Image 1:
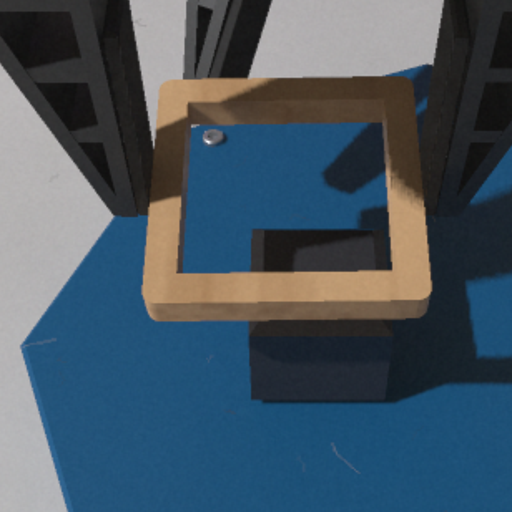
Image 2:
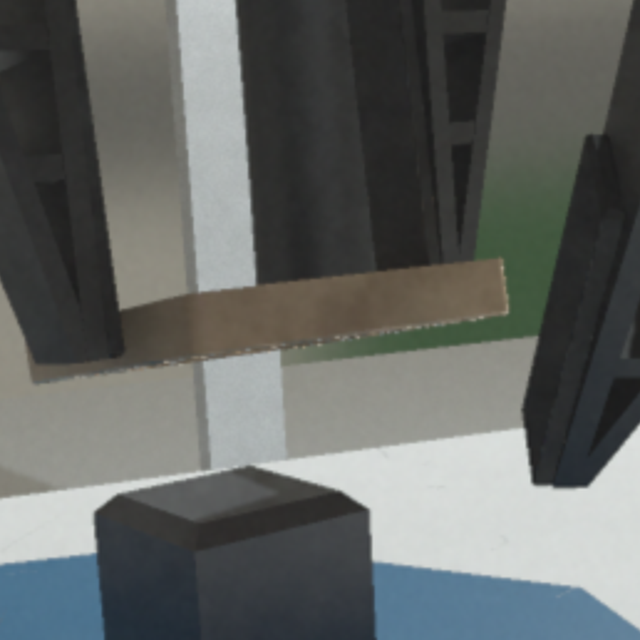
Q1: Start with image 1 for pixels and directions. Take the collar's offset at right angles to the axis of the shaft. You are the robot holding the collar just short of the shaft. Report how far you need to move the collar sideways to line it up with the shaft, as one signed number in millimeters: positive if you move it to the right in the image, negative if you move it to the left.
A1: +4.8 mm
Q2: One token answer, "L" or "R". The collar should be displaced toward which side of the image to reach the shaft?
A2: R
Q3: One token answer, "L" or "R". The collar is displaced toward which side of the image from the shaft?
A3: L
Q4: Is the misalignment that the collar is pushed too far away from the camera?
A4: Yes
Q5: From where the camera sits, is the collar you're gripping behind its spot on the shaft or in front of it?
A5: Behind
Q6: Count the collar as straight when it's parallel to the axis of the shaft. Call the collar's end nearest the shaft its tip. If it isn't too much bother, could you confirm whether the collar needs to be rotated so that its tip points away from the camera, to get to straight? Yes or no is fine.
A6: No
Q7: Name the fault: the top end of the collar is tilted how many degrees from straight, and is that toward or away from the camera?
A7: 10 degrees toward the camera
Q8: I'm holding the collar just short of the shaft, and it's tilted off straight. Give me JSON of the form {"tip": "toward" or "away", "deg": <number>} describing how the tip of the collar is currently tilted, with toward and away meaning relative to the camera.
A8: {"tip": "away", "deg": 10}
